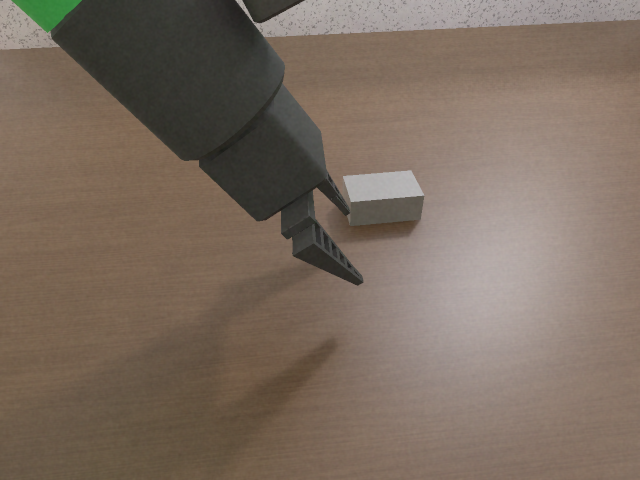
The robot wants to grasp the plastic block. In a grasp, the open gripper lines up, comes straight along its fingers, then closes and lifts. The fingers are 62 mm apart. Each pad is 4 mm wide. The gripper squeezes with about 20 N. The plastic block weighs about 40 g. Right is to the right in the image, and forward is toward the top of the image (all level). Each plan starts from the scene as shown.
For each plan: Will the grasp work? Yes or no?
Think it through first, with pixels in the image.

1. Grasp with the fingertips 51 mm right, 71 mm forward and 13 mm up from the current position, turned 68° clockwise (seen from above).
Open fingertips: [380, 178] and [450, 158]
Their height above the table: 38 mm
Way in: clear.
Between the pads: nothing. They close 17 mm short of it.
Answer: No

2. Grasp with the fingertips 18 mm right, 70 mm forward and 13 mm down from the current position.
Open fingertips: [365, 176] and [376, 222]
Their height above the table: 12 mm
Way in: clear.
The fingers overlap it by 15 mm from their tips.
Width at the pads: 36 mm
Once gripped, the pads press on it head-on.
Weight: about 40 g
Center of mass: [381, 197]
The pads can hold that.
Answer: Yes

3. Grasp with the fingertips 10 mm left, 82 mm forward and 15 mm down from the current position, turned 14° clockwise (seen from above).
Open fingertips: [329, 214] and [340, 170]
Their height above the table: 10 mm
Way in: clear.
Between the pads: nothing. They close 5 mm to the side of it.
Answer: No

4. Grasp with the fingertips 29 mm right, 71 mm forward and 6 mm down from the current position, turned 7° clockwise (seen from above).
Open fingertips: [387, 212] and [384, 167]
Their height above the table: 20 mm
Way in: clear.
The fingers overlap it by 5 mm from their tips.
Width at the pads: 36 mm
Once gripped, the pads press on it about 10° from head-on.
Weight: about 40 g
Center of mass: [381, 197]
The pads can hold that.
Answer: Yes

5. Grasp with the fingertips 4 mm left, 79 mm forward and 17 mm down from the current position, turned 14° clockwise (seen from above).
Open fingertips: [336, 218] and [347, 175]
Their height above the table: 8 mm
Way in: clear.
The fingers overlap it by 3 mm from their tips.
They only catch its edge, so the first finger pushes it aside.
Answer: No

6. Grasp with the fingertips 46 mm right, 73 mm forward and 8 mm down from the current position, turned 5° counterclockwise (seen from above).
Open fingertips: [396, 169] and [420, 213]
Their height above the table: 17 mm
Way in: clear.
The fingers overlap it by 8 mm from their tips.
Width at the pads: 35 mm
Once gripped, the pads press on it head-on.
Weight: about 40 g
Center of mass: [381, 197]
The pads can hold that.
Answer: Yes
